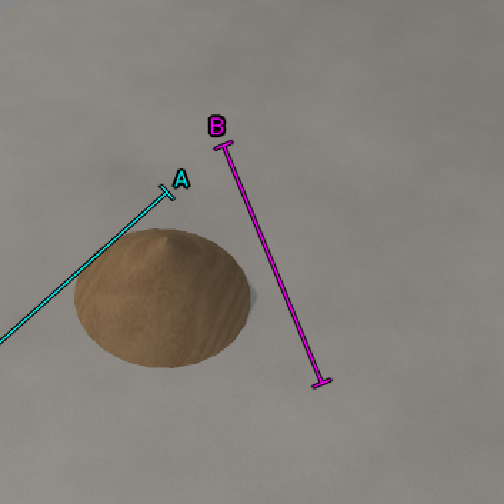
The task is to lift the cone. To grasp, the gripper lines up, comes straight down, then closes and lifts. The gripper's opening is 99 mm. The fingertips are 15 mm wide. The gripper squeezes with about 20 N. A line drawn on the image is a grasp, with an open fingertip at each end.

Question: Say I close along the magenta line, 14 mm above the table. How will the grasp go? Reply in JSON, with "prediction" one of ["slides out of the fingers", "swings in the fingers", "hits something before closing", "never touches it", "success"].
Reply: {"prediction": "never touches it"}
